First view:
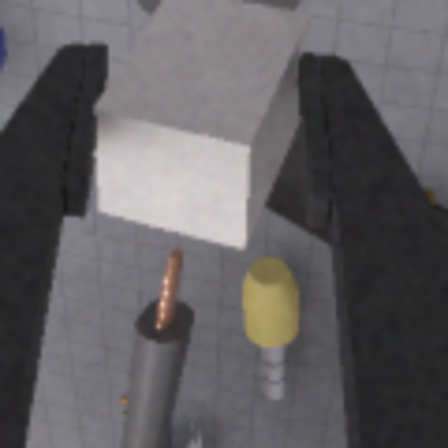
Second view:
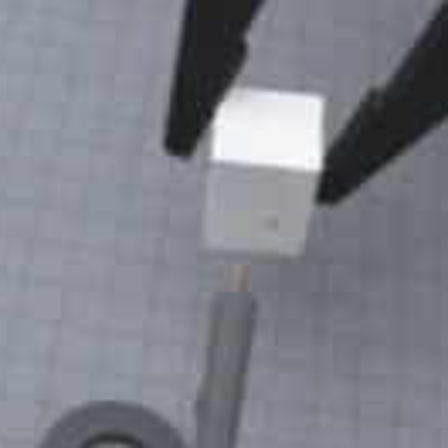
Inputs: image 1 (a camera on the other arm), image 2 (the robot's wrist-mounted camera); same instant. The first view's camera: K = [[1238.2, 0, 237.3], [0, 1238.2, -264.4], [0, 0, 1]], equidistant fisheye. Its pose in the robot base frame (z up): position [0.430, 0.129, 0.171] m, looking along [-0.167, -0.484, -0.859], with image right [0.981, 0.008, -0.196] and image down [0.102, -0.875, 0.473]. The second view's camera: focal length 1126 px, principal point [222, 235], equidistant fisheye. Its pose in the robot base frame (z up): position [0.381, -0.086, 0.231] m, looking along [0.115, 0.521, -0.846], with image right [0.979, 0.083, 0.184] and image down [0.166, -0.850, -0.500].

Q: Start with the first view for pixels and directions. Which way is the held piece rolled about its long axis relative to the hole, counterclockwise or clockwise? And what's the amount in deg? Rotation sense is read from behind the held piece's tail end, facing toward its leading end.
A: Hard to tell from this view: somewhere between 31° clockwise and 7° counterclockwise. I'd look again from closer, or from another side.
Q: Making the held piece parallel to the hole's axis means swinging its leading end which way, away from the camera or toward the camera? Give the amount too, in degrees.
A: toward, 12°
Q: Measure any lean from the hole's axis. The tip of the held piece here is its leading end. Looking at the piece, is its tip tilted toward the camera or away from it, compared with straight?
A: away
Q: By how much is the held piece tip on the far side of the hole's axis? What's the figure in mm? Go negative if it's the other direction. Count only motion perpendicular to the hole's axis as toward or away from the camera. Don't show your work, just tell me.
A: -5.4
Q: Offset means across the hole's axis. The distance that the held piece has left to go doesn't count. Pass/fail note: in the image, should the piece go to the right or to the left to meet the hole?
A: To the right
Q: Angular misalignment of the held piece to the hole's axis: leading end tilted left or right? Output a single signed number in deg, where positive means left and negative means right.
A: -7
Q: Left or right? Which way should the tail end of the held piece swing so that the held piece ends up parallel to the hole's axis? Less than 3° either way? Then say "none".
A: right
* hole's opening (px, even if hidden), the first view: [235, 146]
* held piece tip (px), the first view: [176, 252]
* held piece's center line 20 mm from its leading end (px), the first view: [157, 368]
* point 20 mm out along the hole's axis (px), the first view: [231, 254]
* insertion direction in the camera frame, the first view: [0.02, -0.91, -0.41]
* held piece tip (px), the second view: [240, 264]
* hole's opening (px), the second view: [270, 225]
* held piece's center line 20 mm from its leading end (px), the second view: [228, 355]
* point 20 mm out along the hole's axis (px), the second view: [265, 325]
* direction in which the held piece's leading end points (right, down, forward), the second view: [0.10, -0.63, 0.77]
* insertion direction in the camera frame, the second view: [0.07, -0.80, 0.59]
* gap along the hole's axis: 13.8 mm
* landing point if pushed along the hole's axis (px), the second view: [245, 196]
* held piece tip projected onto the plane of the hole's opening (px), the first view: [175, 175]
